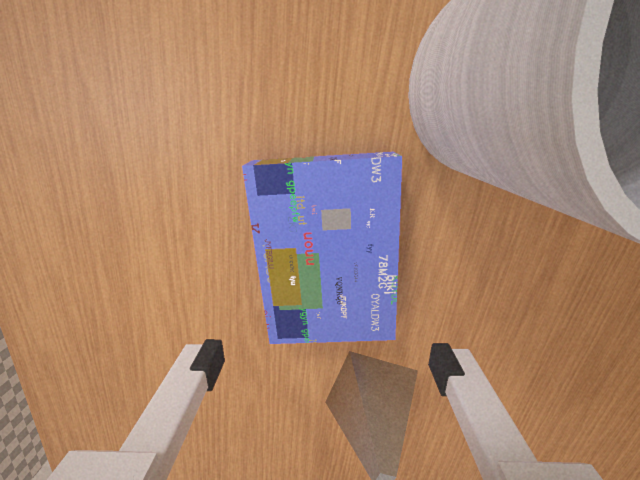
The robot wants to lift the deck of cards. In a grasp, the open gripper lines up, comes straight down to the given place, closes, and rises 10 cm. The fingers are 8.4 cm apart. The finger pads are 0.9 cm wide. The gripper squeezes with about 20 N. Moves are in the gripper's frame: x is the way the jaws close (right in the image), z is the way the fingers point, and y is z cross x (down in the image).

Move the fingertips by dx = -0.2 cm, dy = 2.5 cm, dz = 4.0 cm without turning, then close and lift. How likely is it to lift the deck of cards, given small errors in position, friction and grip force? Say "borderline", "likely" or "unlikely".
unlikely

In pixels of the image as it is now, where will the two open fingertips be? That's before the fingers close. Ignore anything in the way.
[248, 334] and [397, 337]

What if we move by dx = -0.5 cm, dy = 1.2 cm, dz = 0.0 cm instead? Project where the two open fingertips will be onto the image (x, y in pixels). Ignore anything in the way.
[215, 372] and [413, 376]

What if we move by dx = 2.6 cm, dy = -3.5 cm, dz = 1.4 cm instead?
[287, 259] and [494, 261]

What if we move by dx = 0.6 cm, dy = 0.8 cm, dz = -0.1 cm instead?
[239, 367] and [442, 371]

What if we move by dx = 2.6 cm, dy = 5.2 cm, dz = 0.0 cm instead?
[290, 438] and [469, 442]
